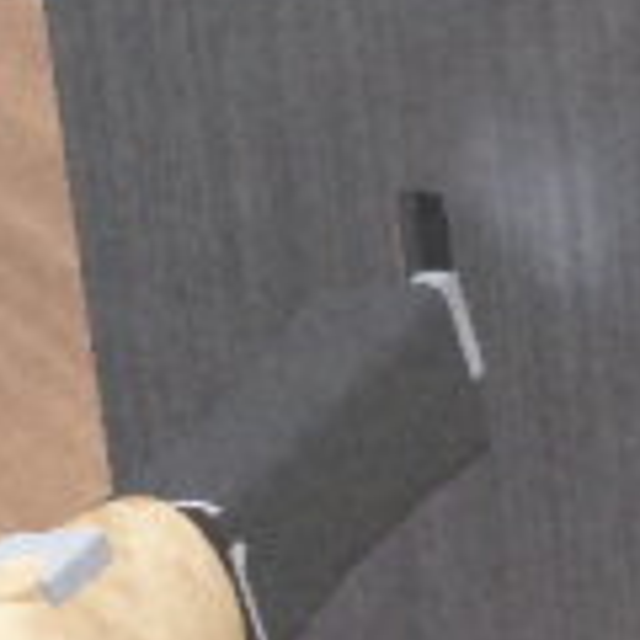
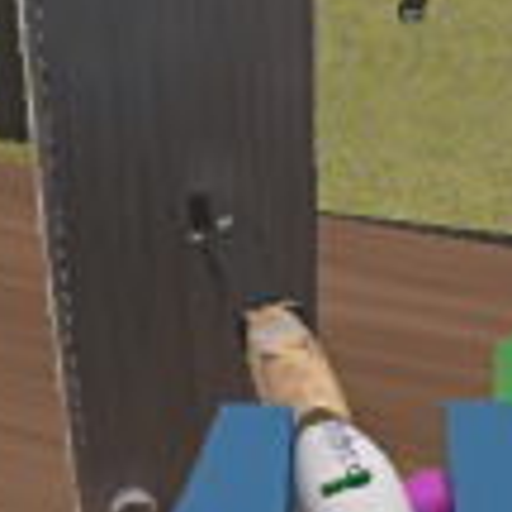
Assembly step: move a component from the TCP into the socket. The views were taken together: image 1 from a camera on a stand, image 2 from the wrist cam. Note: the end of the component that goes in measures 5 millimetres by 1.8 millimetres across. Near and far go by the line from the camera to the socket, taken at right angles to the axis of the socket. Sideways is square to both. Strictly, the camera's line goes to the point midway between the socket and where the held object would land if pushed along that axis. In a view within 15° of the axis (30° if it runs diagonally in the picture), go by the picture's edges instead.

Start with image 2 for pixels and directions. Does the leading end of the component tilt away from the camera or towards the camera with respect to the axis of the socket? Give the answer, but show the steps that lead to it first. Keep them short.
Leading end at [228, 235]
50 mm back along its center line: [329, 458]
If it were straight, that would be at [327, 489]
The difference has a component of 27.2 px towards the camera
At about 7.94 px/mm, that's 27.2 / 7.94 = 3.4 mm
Its back end leans asin(3.4 / 50) = 4° that way, so its leading end points away from the camera
Answer: away
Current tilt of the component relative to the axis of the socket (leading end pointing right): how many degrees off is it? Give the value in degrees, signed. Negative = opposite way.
-1
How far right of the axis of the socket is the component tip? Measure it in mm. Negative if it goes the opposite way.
2.4
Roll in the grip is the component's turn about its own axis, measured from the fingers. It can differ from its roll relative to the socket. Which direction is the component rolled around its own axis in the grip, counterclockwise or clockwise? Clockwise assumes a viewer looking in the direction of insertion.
counterclockwise
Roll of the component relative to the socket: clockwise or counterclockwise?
counterclockwise
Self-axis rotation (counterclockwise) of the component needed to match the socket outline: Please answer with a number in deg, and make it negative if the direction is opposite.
-14
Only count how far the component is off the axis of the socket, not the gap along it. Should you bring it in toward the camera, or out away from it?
In toward the camera
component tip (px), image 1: [452, 320]
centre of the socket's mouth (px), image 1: [424, 248]
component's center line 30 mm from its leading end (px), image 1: [144, 629]
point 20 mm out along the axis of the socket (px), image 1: [227, 469]
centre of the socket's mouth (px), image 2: [200, 214]
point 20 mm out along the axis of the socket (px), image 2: [230, 299]
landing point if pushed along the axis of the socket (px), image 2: [223, 221]
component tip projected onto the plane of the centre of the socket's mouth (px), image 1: [485, 282]
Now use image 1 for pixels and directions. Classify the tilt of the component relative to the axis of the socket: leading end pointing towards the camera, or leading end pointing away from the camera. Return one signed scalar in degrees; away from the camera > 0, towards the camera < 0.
3
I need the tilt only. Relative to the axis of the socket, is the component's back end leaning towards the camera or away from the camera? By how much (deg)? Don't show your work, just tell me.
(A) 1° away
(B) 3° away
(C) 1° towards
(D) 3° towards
D
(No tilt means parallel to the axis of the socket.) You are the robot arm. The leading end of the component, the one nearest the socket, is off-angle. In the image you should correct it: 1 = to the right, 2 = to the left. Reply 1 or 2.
2
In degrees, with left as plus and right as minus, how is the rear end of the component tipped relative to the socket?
+2°
